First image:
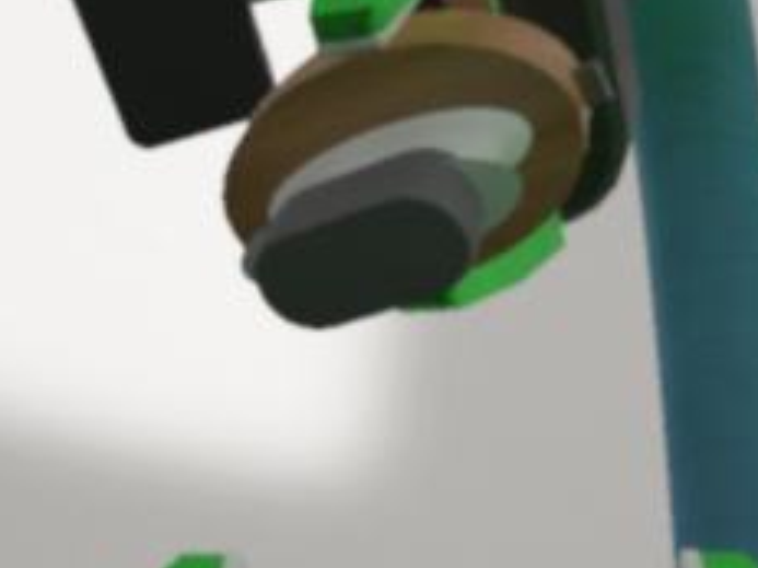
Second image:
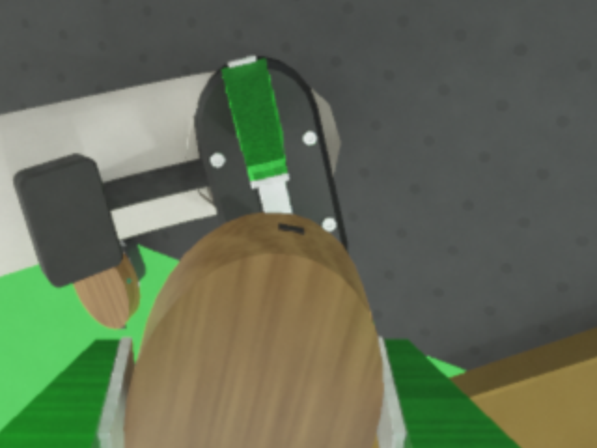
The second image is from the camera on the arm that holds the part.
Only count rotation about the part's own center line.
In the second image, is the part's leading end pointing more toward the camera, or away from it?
Away
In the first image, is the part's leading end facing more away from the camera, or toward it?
Toward
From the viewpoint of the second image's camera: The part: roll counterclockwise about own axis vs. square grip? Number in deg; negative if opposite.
-12
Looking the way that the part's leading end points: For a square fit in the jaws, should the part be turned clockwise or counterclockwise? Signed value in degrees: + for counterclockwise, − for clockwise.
12
